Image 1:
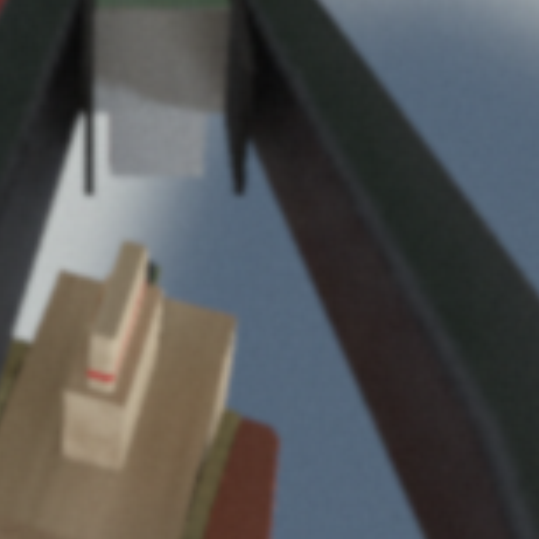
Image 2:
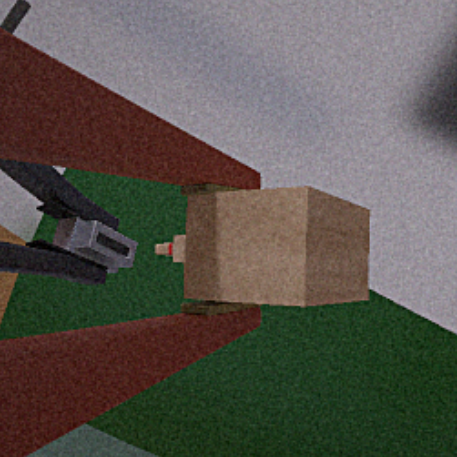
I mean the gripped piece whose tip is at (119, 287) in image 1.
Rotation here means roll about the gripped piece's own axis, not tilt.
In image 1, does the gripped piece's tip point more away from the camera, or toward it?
toward
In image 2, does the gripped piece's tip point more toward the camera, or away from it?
away
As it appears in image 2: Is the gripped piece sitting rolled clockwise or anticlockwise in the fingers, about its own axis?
clockwise
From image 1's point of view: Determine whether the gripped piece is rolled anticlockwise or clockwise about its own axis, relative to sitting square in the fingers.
anticlockwise
